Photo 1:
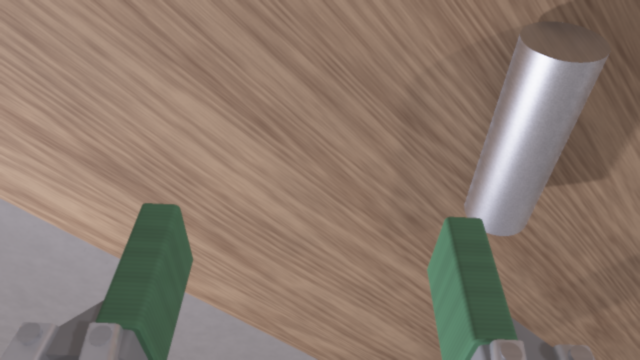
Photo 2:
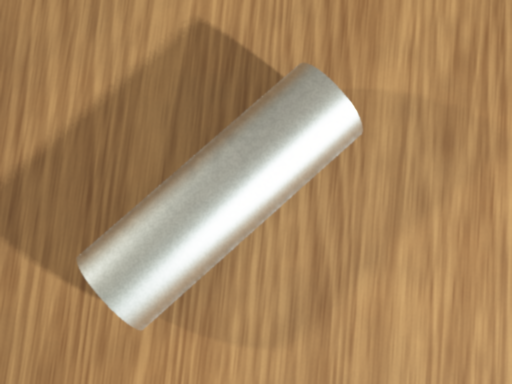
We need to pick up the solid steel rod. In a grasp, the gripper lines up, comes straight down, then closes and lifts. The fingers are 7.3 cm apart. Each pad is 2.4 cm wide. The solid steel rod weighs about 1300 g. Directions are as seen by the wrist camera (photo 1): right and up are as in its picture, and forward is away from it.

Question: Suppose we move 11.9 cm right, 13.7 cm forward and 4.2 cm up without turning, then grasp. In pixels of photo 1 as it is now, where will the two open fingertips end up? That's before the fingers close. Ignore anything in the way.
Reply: [456, 135] and [579, 141]

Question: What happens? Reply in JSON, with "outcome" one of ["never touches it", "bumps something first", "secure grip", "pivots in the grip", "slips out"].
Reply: {"outcome": "secure grip"}
